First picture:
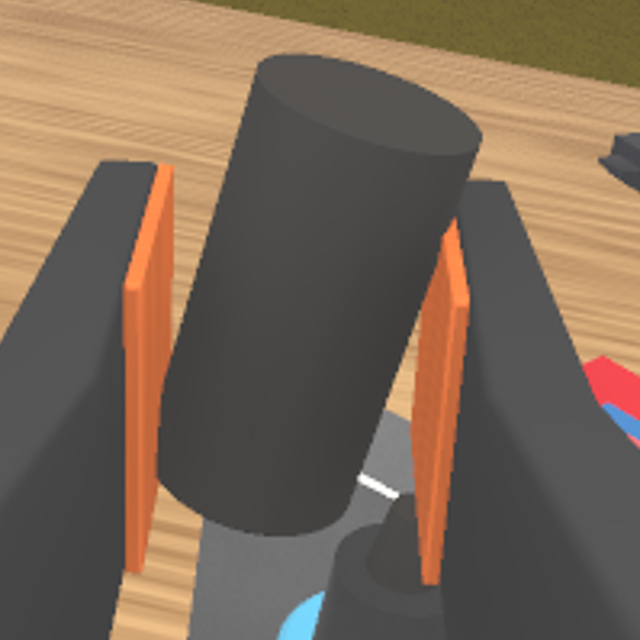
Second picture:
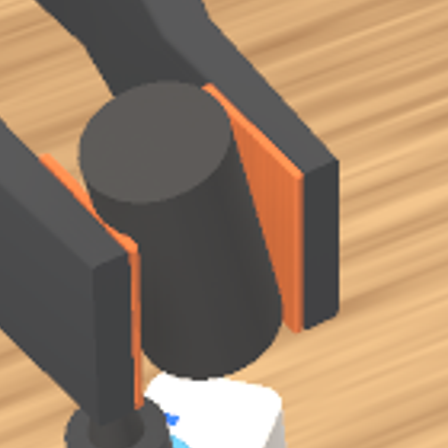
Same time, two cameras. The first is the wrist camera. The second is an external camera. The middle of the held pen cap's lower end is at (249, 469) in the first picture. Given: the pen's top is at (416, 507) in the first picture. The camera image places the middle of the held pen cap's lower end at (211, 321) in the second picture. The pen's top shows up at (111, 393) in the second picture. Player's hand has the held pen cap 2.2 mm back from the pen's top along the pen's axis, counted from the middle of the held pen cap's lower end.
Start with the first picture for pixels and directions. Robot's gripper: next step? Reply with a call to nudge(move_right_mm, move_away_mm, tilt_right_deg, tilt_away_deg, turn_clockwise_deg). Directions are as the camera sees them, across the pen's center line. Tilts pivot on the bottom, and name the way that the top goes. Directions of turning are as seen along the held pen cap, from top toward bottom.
nudge(13.6, 1.9, -8, -2, 0)
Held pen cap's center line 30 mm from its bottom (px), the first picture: (363, 123)
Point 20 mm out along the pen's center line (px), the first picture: (461, 288)
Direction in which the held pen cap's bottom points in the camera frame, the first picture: [-0.30, 0.89, 0.35]
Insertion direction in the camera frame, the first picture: [-0.16, 0.91, 0.39]
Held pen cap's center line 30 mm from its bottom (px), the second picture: (157, 151)
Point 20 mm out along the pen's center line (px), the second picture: (93, 266)
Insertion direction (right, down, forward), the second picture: [0.02, 0.81, 0.59]
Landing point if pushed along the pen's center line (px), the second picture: (212, 334)
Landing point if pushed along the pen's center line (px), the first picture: (245, 492)
